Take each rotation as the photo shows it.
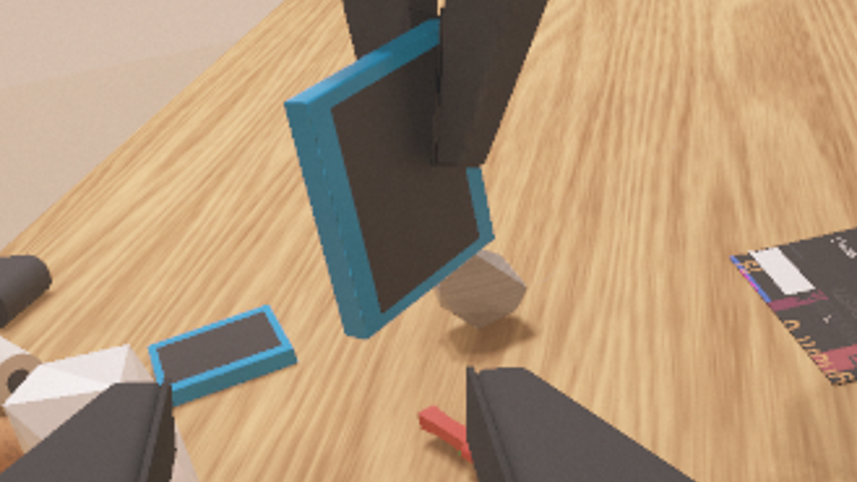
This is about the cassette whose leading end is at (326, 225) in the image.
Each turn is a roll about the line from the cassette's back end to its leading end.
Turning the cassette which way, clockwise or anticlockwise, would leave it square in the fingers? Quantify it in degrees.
2° anticlockwise
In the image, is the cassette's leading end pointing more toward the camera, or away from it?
Toward
